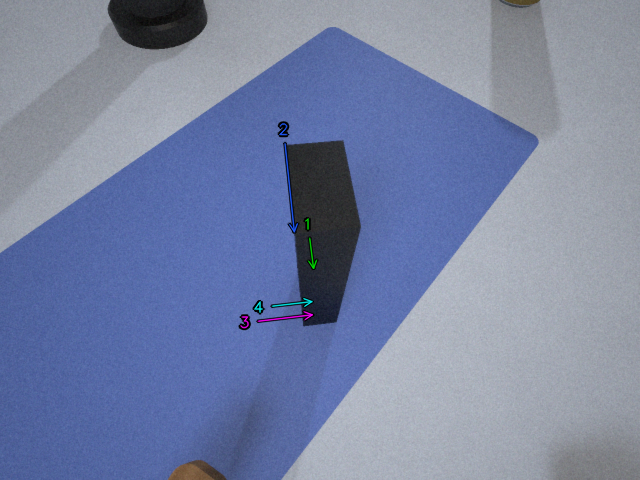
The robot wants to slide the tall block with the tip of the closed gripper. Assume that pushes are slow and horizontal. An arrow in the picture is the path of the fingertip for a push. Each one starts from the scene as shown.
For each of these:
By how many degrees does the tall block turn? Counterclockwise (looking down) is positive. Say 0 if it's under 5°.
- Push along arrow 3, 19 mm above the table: 20
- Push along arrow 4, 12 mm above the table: 20
